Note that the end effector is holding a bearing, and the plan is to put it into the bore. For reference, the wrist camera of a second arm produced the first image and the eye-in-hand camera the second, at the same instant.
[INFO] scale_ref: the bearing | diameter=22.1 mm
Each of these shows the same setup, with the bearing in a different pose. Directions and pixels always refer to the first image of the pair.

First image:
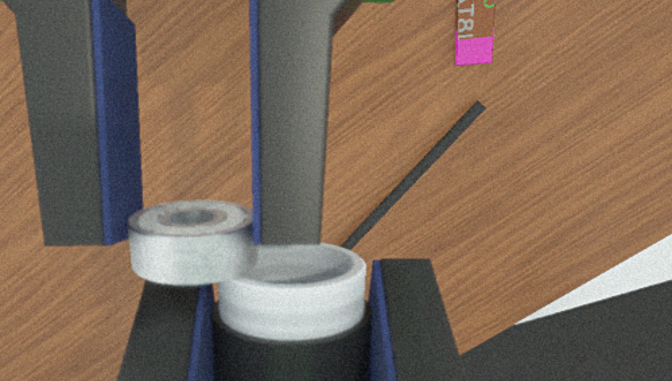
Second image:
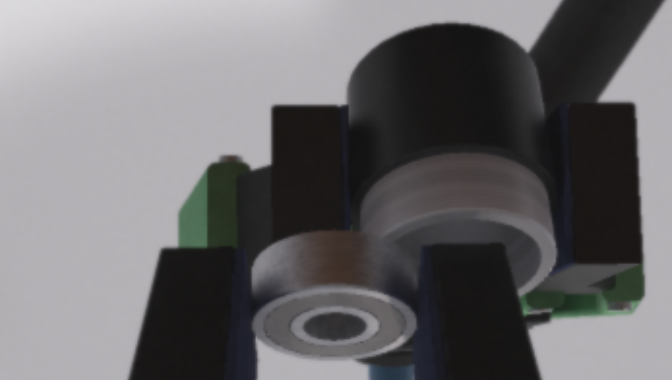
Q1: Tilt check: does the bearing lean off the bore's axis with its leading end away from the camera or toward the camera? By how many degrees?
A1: 2° away
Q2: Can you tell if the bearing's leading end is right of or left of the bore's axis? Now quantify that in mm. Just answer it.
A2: 17.0 mm left

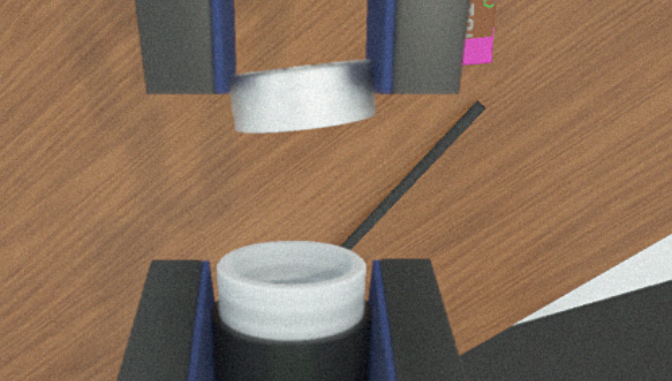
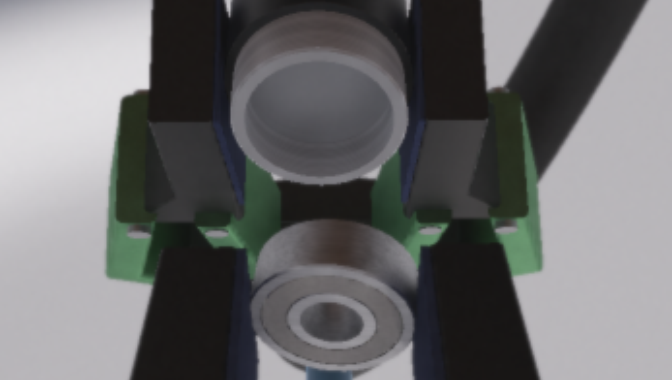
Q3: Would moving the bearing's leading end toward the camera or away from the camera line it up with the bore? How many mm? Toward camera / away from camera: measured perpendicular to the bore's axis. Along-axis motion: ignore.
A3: 5.5 mm away
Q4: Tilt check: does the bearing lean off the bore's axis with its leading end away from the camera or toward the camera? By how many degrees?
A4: 1° toward
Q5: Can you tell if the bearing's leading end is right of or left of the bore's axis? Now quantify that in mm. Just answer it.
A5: 2.3 mm right

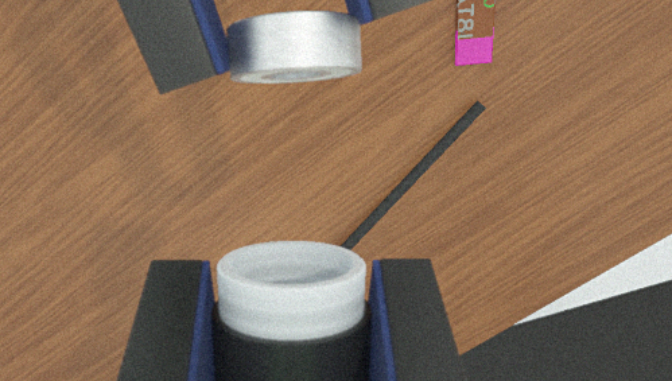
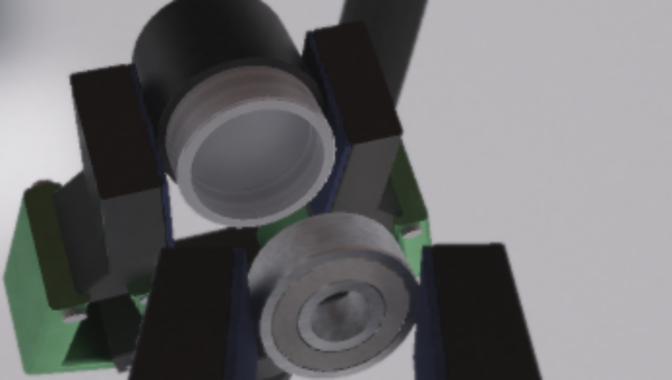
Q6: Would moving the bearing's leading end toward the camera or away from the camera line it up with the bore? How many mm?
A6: 4.7 mm toward
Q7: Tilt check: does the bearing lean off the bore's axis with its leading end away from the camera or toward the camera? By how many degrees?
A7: 9° toward
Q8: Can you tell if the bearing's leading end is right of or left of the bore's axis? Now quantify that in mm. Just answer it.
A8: 1.0 mm right

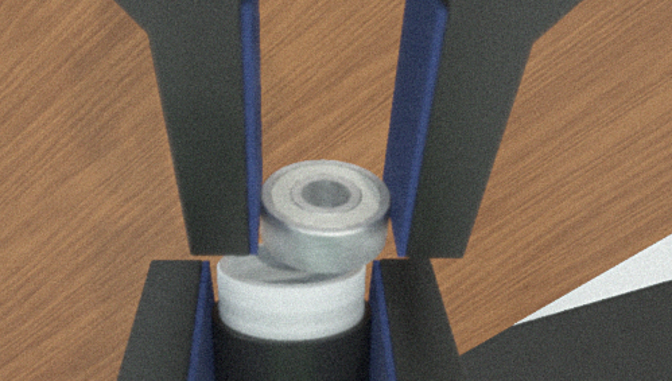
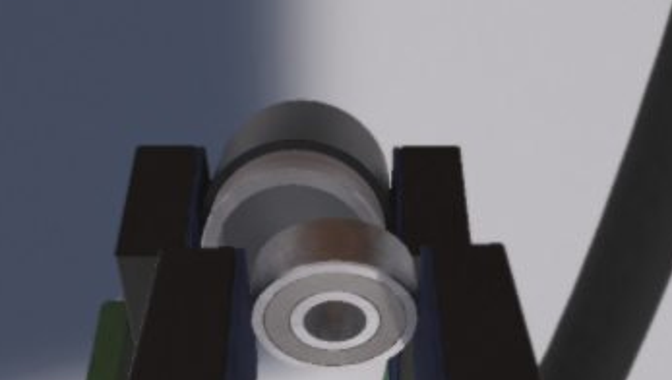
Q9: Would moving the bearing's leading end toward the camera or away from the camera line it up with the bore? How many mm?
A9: 0.0 mm
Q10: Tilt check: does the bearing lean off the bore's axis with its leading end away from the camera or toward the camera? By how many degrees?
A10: 21° away
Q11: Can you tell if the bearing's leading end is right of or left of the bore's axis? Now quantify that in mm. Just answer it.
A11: 5.7 mm right
